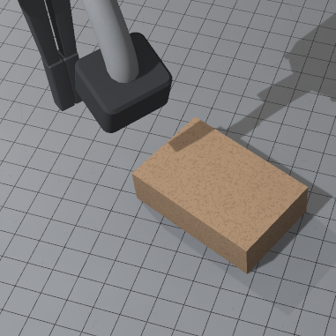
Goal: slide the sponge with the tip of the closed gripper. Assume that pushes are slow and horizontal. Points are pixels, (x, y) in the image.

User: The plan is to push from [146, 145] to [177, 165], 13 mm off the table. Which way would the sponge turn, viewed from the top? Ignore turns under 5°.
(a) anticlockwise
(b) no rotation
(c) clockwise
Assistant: b
